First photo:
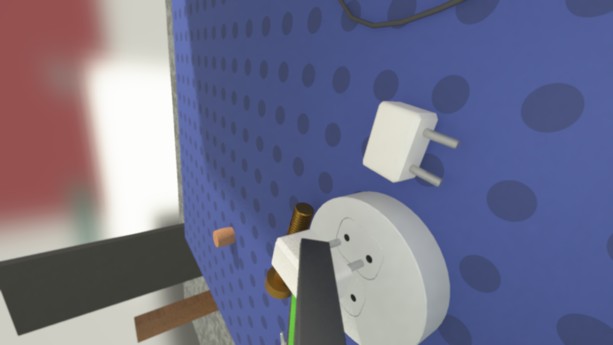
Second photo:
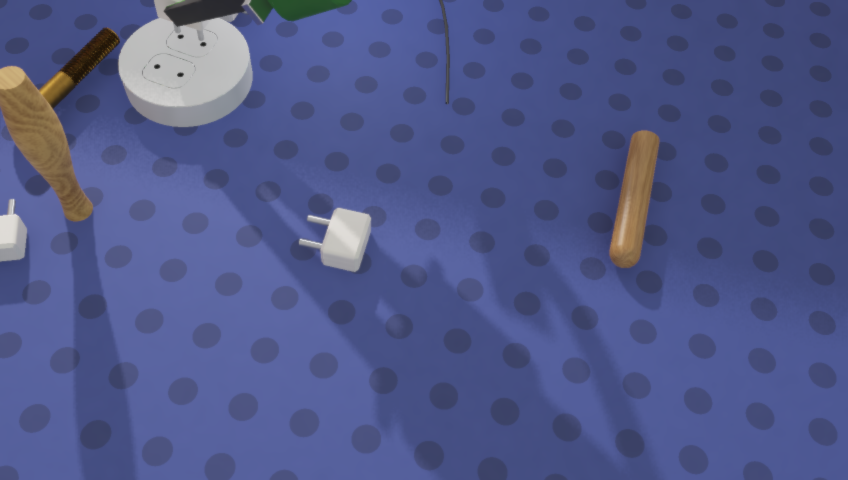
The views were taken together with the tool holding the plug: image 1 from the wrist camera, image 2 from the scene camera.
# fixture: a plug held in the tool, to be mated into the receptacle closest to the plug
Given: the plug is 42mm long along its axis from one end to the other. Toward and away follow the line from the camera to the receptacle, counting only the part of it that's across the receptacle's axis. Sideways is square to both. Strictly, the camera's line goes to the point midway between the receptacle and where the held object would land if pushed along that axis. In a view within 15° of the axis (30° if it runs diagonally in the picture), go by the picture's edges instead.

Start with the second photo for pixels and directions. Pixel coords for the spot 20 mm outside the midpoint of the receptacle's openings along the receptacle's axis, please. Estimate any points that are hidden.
(186, 20)
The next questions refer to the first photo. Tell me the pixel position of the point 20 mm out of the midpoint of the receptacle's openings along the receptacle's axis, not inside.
(331, 258)
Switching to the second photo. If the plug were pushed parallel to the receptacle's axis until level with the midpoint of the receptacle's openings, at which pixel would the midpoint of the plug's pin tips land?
(191, 41)
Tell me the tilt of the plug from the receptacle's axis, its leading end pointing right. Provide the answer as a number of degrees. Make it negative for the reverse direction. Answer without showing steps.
-2
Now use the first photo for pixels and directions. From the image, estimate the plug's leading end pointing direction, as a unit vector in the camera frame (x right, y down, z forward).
[0.80, -0.10, 0.59]
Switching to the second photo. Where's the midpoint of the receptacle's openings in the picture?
(191, 40)
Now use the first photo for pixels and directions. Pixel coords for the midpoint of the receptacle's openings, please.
(357, 247)
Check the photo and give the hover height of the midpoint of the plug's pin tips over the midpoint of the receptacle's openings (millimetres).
5.7
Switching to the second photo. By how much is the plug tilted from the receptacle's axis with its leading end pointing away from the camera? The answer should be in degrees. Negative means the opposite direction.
-1
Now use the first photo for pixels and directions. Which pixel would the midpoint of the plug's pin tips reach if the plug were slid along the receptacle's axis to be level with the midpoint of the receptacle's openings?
(356, 249)
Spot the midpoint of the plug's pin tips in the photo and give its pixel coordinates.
(350, 251)
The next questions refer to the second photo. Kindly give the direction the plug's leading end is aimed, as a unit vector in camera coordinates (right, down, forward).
[-0.07, 0.55, 0.83]
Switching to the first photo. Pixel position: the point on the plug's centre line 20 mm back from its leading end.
(323, 261)
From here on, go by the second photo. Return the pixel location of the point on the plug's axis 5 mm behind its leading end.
(188, 30)
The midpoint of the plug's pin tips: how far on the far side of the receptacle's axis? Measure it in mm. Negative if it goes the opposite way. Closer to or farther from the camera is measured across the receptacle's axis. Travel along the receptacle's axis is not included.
-0.7
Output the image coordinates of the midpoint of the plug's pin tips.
(189, 35)
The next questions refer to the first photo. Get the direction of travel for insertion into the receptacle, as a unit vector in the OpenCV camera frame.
[0.81, -0.12, 0.57]
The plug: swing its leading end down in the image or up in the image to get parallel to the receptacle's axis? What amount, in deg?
1° up
